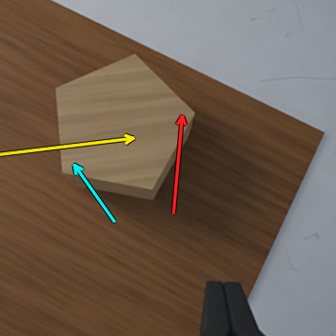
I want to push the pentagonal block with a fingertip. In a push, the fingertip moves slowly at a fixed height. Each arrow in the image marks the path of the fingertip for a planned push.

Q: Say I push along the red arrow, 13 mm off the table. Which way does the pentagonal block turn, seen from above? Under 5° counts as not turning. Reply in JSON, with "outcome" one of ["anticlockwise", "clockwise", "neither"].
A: {"outcome": "anticlockwise"}

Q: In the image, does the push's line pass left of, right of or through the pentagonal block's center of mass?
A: Right of it

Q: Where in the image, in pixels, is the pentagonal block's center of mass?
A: (123, 133)
